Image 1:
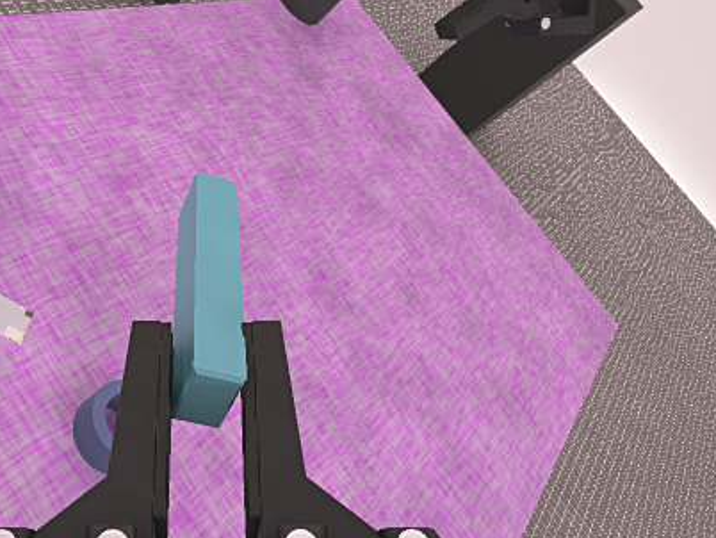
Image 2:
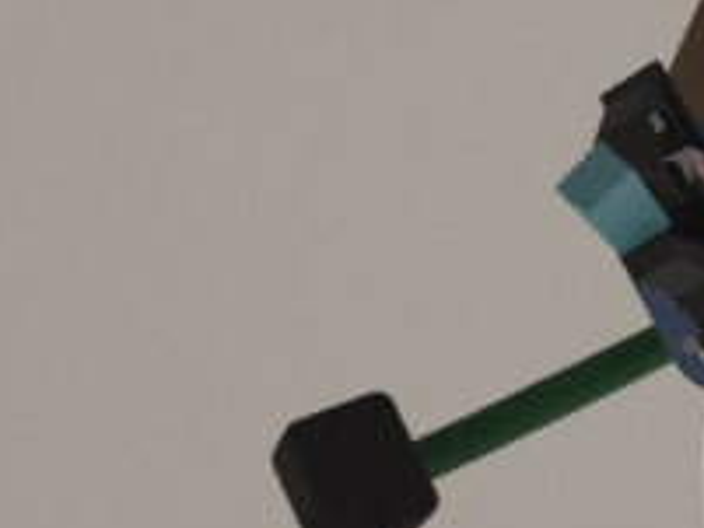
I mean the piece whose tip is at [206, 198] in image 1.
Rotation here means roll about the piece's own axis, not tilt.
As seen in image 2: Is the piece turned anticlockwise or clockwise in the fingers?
Anticlockwise
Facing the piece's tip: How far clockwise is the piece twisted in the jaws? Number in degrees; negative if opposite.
-19
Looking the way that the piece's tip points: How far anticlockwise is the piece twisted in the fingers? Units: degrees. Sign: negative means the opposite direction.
-19
